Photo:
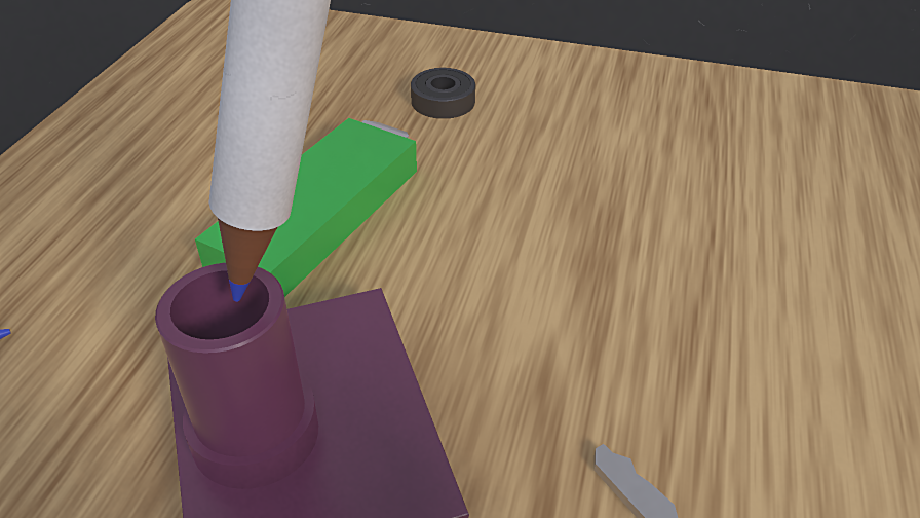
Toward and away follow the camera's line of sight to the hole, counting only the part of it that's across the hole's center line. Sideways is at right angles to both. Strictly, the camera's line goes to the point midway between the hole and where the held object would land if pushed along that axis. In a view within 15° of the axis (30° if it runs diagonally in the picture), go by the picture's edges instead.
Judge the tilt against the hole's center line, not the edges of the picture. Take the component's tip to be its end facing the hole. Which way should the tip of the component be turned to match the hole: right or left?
Right
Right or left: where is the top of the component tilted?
right
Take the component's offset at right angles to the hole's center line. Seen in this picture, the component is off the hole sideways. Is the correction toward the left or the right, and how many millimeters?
Toward the left, 3.0 mm
